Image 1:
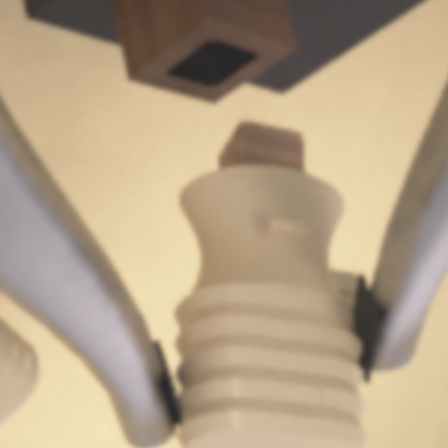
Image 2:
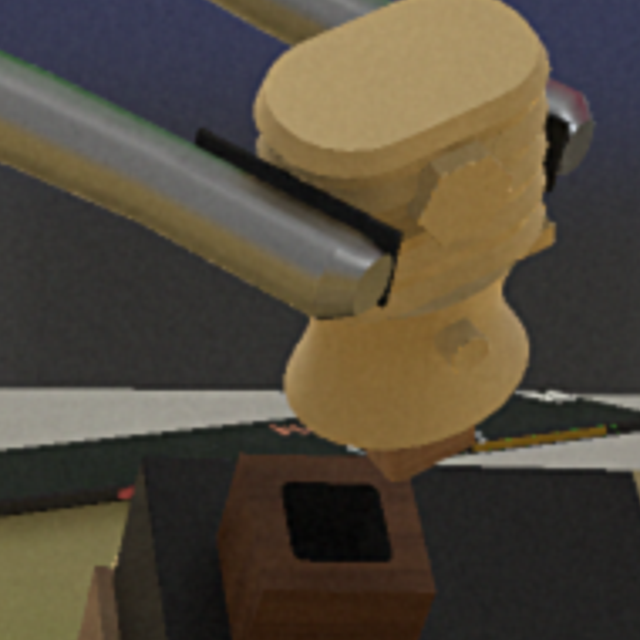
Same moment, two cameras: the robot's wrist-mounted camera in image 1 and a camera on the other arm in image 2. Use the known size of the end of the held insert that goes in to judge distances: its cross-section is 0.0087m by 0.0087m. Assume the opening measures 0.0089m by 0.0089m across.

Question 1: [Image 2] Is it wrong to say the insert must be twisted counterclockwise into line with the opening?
Yes
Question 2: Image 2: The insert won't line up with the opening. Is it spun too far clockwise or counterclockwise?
It's spun 22.9° too far counterclockwise.
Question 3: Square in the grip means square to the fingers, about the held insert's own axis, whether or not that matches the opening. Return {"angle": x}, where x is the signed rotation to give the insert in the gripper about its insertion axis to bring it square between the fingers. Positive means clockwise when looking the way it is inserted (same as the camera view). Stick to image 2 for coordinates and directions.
{"angle": -22.8}
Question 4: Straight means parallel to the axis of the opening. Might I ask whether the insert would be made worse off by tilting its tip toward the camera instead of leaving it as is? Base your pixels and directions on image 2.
No
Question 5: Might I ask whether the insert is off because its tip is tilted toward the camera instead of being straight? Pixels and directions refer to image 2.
No
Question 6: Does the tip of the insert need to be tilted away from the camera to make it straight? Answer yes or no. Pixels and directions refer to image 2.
no
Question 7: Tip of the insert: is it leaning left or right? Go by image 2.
Right.
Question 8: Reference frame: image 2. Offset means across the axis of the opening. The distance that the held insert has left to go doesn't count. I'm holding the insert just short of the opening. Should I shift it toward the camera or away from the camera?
I should shift it toward the camera.
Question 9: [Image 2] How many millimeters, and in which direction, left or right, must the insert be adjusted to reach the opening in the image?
3.4 mm, left
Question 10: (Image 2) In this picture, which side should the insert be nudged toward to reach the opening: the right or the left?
It should be nudged toward the left.
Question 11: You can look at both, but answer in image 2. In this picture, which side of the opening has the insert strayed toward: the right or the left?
It has strayed toward the right.
